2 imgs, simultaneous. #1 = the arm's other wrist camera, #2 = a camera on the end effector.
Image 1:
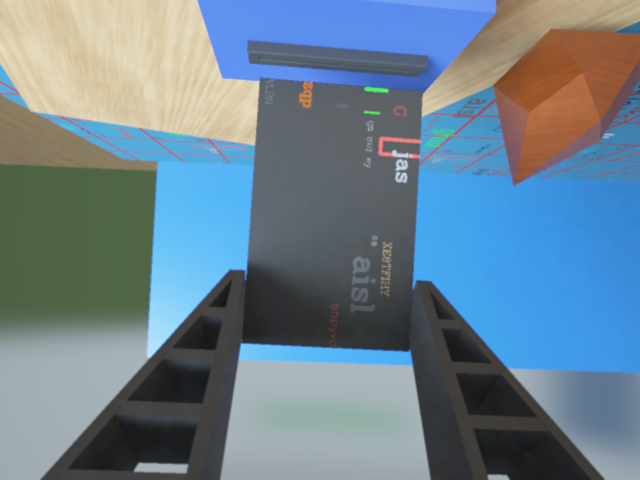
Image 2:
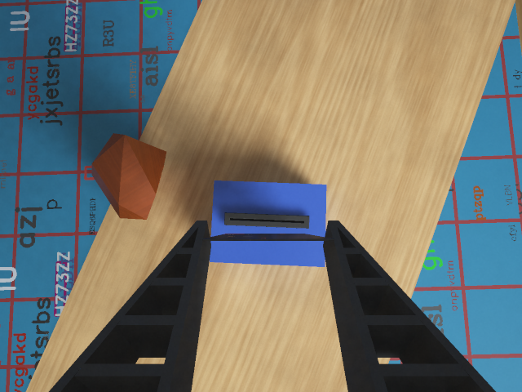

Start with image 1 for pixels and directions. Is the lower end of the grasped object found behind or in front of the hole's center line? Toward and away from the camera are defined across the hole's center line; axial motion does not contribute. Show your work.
Leading end at (342, 84), hole at (337, 65)
Gap along the axis ≈ 10.8 mm
Pushed straight in, it lands at (343, 52)
Its miss has a component of 13.1 px toward the viewer
Scale that way ≈ 1.37 px/mm
Offset = 13.1 / 1.37 = 9.6 mm
=> in front

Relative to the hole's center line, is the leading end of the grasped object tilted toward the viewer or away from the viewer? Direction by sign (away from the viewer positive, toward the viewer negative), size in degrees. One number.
0

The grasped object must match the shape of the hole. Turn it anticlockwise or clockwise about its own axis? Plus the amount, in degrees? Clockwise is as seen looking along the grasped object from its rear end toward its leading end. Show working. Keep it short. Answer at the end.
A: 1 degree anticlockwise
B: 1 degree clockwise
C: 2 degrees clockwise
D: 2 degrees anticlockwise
Across its leading end, its midline runs from (264, 78) to (418, 91)
Matched to the hole, that would run from (263, 76) to (417, 92)
So it's rolled about 2° anticlockwise
=> C

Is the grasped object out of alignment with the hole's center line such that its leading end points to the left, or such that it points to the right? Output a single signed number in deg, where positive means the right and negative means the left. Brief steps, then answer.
Leading end at (342, 84)
50 mm back along its center line: (333, 236)
If it were straight, that would be at (336, 236)
The difference has a component of 3.5 px to the left
At about 3.08 px/mm, that's 3.5 / 3.08 = 1.1 mm
Its rear end leans asin(1.1 / 50) = 1° that way, so its leading end points to the right
=> +1
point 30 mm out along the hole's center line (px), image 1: (334, 149)
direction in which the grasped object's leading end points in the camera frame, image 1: [0.06, -1.00, 0.04]
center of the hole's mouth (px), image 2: (266, 220)
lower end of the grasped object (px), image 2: (265, 234)
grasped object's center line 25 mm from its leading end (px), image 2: (265, 235)
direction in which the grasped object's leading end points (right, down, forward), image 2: [0.00, 0.10, 0.99]
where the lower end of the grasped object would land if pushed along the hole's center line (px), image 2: (265, 233)
